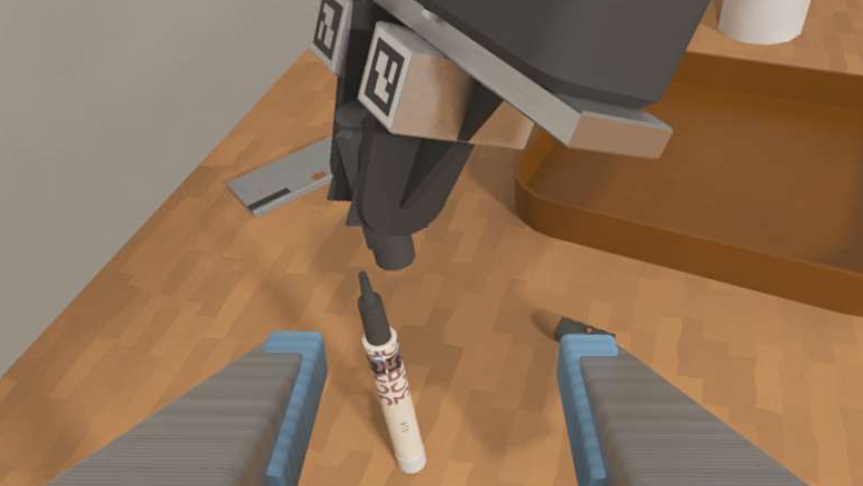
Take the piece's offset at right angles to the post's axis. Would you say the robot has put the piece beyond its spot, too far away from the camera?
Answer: Yes

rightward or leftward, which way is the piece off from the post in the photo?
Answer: rightward

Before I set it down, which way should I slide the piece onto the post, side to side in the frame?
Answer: Left

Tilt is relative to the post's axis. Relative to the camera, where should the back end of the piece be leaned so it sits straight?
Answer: Away from the camera

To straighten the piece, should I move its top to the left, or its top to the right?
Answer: Top to the right

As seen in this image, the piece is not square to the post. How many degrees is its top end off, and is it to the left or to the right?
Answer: 2 degrees, to the left

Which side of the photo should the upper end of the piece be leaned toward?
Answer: The right.
